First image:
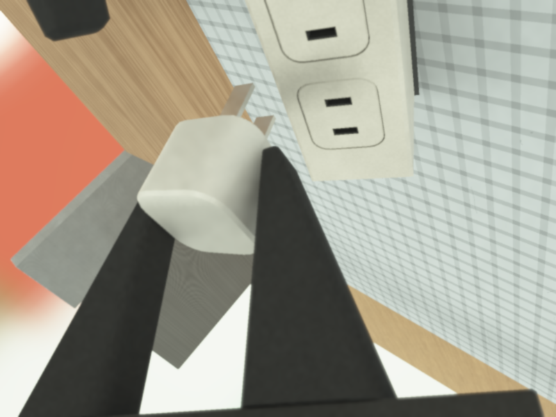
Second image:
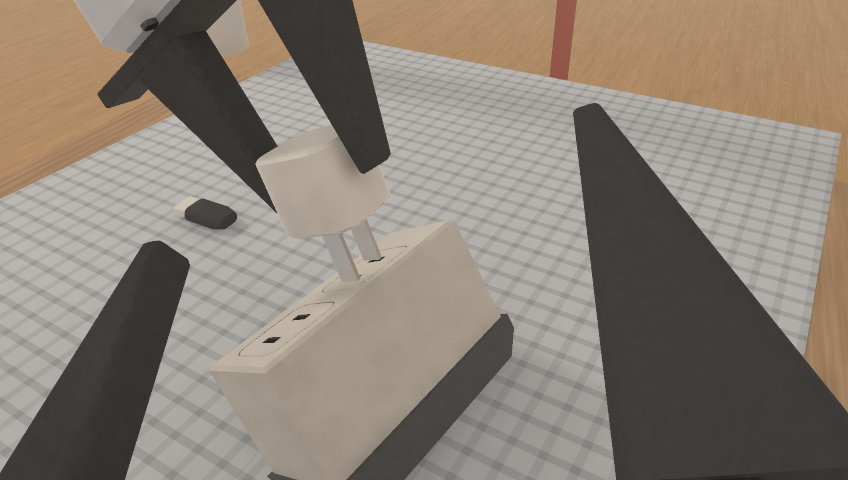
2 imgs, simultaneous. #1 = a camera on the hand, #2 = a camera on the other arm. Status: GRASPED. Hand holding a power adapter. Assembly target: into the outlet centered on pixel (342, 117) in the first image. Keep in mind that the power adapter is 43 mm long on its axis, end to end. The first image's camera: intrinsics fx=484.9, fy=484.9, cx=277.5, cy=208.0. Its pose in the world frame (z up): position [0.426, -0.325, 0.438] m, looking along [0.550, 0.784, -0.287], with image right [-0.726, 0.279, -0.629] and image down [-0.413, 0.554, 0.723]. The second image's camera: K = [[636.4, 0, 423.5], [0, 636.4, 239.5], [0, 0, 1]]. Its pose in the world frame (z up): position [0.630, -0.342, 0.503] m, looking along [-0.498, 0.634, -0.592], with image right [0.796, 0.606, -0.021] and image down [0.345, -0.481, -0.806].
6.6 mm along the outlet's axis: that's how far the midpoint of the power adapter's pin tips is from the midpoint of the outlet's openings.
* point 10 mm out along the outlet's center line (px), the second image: [351, 244]
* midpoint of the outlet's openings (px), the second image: [364, 268]
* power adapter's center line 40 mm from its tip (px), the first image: [202, 216]
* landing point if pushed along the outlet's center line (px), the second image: [372, 288]
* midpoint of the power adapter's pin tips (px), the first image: [256, 101]

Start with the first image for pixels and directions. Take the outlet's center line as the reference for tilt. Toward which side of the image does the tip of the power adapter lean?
Right

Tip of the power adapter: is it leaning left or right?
Right.

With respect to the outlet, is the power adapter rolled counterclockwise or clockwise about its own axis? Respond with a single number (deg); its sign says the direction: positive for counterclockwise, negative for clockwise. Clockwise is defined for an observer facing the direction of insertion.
11

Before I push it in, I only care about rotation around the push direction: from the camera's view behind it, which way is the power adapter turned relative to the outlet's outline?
Counterclockwise

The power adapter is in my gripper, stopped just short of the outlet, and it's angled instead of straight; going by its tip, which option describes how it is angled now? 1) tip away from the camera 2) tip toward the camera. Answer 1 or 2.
2

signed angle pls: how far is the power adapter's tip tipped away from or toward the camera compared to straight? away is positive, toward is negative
-3°
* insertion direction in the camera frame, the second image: [0.44, 0.87, 0.24]
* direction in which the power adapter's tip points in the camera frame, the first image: [0.31, -0.82, 0.47]

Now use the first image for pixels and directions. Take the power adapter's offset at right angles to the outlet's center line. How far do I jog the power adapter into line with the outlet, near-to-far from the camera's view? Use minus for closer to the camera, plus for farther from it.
+6.9 mm

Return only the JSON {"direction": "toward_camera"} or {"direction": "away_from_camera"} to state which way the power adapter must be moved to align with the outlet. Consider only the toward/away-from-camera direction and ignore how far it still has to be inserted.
{"direction": "away_from_camera"}
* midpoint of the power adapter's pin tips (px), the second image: [362, 269]
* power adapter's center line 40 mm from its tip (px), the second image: [313, 150]
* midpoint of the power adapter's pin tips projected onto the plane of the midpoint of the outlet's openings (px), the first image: [260, 85]

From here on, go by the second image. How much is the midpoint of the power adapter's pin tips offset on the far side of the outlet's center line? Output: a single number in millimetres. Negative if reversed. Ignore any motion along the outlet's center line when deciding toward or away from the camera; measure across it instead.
-26.9

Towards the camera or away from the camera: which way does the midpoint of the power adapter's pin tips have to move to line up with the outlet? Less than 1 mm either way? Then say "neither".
away

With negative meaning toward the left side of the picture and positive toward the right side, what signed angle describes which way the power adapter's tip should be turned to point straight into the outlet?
+5°

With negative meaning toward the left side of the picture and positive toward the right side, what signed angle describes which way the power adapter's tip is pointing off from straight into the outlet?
-5°

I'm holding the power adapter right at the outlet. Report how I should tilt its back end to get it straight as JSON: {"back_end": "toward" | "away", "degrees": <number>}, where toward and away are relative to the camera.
{"back_end": "away", "degrees": 8}

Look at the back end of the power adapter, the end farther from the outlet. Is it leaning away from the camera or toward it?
Toward it
